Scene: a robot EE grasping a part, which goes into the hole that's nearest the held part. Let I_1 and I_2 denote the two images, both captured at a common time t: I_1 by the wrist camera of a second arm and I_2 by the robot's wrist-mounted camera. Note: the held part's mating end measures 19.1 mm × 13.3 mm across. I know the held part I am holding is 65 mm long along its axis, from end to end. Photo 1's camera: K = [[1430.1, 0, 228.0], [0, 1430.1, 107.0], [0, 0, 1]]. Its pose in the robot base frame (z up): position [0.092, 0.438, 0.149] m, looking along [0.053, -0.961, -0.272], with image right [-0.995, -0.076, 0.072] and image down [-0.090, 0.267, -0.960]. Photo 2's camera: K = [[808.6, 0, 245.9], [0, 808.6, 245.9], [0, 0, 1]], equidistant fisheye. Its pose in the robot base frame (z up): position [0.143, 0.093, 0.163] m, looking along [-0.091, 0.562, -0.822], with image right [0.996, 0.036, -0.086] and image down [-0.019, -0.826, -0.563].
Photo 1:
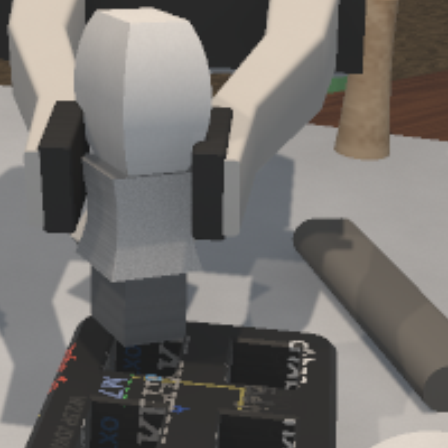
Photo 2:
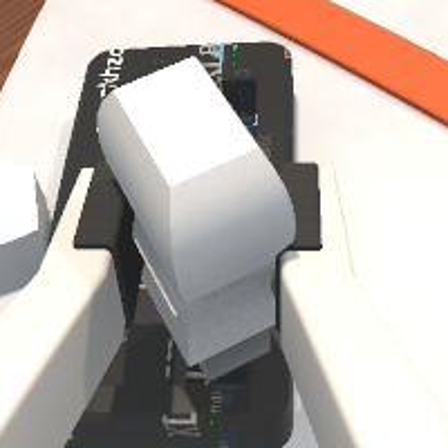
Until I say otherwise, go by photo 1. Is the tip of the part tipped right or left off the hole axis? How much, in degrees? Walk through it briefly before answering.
Tip at (137, 327)
50 mm back along its center line: (140, 89)
If it were straight, that would be at (151, 93)
The difference has a component of 11.0 px left
At about 5.08 px/mm, that's 11.0 / 5.08 = 2.2 mm
Its tail end leans asin(2.2 / 50) = 3° that way, so its tip points right
So: right, 3°
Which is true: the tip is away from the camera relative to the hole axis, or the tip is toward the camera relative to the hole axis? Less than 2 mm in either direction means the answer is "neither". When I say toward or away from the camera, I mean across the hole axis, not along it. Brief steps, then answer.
Photo 1: tip at (137, 327), hole at (144, 350)
Photo 2: tip at (217, 328), hole at (210, 337)
Let g be the gap along the axis, d the offset away from photo 1's camera, and s the offset to the right in photo 1
s ≈ -1.8 mm
In photo 1 it looks 4.6 mm out along the axis: 0.9 g + 0.43 d = 4.6
In photo 2 it looks 1.4 mm out along the axis: 0.48 g - 0.86 d + 0.16 s = 1.4
Solving: g = 4.8 mm, d = 0.7 mm
So: neither
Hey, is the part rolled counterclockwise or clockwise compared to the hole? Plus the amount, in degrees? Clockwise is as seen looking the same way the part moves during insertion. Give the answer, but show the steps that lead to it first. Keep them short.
Across its tip, its midline runs from (108, 331) to (165, 323)
Matched to the hole, that would run from (106, 325) to (167, 329)
So it's rolled about 30° counterclockwise
So: counterclockwise, 30°
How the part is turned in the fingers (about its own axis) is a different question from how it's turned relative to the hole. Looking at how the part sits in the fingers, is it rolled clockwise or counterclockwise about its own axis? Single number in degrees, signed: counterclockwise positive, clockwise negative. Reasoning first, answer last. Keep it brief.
Across its tip, its midline runs from (108, 331) to (165, 323)
Square in the fingers, that would run from (106, 325) to (167, 329)
So it's rolled about 30° counterclockwise
So: 30
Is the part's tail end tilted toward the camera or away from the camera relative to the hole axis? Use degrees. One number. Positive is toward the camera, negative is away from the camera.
-4
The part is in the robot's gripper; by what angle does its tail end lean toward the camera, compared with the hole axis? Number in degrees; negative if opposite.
-4
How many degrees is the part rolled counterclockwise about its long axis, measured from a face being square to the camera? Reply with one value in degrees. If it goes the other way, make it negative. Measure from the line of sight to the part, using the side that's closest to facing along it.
22
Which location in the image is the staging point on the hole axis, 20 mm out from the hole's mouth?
(150, 260)
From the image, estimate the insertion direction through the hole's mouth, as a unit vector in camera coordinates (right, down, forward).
[-0.07, 0.96, 0.27]
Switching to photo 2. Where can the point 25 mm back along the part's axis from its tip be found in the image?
(206, 267)
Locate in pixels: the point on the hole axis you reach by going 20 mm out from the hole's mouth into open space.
(197, 286)
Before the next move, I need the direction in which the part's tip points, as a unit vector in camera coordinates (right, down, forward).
[0.04, 0.51, 0.86]
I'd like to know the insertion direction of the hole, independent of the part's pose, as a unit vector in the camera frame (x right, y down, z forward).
[0.09, 0.56, 0.82]
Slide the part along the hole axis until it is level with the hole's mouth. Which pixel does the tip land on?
(219, 339)
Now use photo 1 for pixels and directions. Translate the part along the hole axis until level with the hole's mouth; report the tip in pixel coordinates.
(136, 348)
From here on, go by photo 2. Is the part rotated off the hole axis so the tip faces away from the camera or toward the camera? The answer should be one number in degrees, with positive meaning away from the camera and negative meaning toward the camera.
4
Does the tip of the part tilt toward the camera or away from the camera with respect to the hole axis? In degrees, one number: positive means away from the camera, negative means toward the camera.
4
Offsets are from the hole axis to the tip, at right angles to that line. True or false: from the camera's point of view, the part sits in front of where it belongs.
True
